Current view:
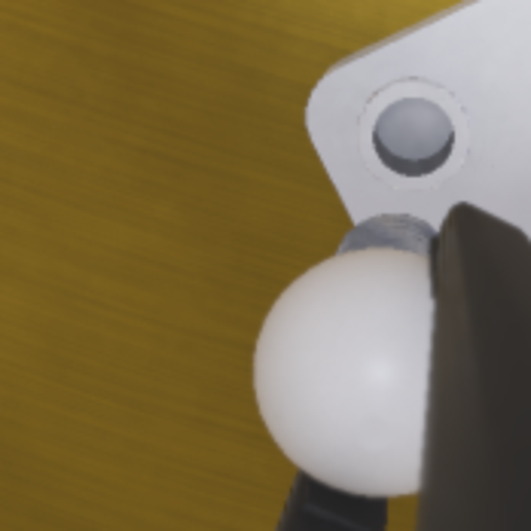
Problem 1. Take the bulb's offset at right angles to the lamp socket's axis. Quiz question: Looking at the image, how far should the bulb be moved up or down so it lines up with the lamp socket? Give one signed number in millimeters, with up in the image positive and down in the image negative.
+1.9 mm
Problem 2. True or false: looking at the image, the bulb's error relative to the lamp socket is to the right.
False
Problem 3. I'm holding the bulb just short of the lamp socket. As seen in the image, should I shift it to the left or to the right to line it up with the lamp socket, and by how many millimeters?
To the right, 2.3 mm
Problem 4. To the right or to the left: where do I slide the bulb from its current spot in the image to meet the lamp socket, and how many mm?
To the right, 2.3 mm
